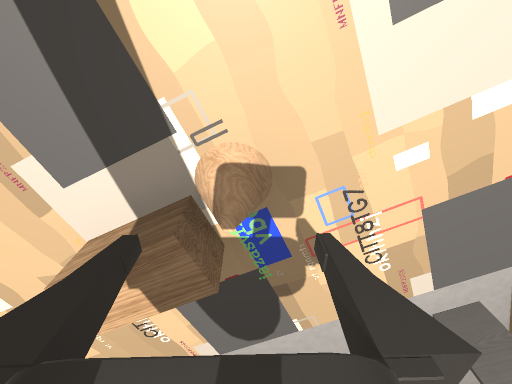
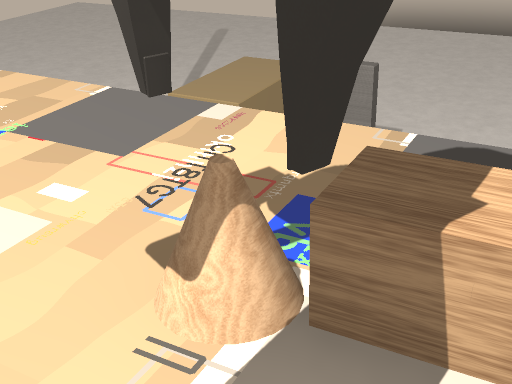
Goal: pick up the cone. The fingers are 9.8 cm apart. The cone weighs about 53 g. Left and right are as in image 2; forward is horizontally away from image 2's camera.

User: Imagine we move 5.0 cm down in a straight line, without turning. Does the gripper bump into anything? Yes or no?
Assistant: No
